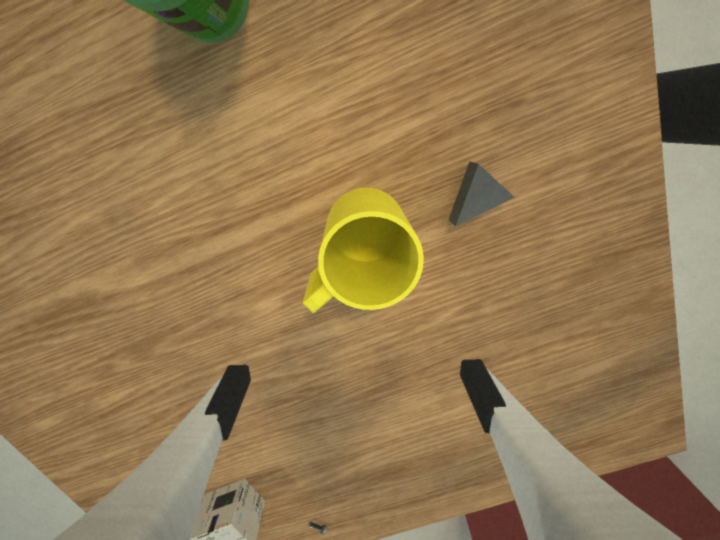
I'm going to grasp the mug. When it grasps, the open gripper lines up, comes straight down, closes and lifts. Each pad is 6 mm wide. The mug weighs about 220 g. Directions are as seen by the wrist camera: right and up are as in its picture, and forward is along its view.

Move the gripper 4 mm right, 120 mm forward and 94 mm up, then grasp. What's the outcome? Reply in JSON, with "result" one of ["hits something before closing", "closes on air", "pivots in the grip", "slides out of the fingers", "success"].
{"result": "slides out of the fingers"}

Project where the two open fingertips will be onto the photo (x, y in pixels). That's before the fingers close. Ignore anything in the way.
(303, 205) and (421, 203)

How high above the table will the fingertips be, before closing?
57 mm
